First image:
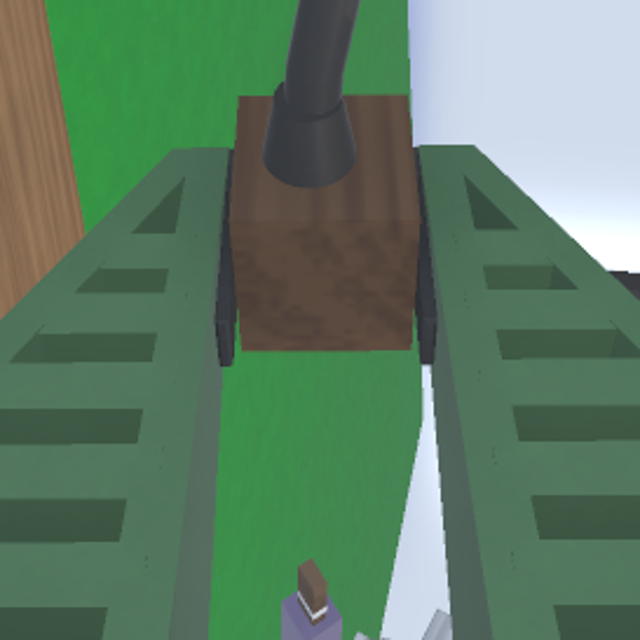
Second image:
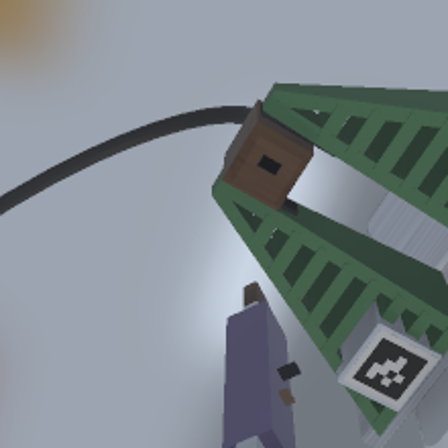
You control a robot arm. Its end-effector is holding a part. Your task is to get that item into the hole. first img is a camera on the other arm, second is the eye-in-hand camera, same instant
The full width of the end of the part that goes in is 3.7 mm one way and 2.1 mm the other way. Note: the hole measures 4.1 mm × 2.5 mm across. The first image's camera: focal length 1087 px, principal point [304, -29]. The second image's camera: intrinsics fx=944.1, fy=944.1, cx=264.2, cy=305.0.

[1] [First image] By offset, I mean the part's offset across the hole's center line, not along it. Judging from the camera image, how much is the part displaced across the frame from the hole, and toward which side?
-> 0.9 mm toward the left

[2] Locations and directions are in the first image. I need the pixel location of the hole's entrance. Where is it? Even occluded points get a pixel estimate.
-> [312, 295]

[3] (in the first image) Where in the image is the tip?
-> [312, 574]

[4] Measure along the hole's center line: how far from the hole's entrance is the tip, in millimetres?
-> 61.5 mm

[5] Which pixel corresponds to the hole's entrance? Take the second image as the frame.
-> [269, 165]

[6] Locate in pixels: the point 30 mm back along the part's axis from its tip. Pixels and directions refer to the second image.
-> [259, 410]

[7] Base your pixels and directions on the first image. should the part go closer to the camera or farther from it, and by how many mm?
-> closer to the camera, 2.9 mm

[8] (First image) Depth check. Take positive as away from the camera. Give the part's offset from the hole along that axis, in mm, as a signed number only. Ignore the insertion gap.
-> +2.9

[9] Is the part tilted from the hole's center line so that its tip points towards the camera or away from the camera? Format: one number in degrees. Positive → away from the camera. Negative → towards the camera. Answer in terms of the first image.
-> 1

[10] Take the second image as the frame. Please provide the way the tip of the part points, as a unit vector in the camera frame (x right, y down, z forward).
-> [-0.02, -0.44, 0.90]

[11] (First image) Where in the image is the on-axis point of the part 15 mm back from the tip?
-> [311, 626]

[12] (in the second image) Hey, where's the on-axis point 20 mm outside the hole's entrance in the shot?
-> [269, 201]

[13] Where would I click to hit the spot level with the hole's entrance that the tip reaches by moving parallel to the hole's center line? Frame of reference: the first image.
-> [302, 269]

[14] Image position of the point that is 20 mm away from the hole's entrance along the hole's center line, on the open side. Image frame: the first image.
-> [316, 416]

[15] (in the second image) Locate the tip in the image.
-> [255, 293]

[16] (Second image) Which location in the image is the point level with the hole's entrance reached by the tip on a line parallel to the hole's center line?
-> [259, 154]

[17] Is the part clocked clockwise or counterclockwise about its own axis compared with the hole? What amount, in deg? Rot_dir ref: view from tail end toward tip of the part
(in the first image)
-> Clockwise, 33 degrees
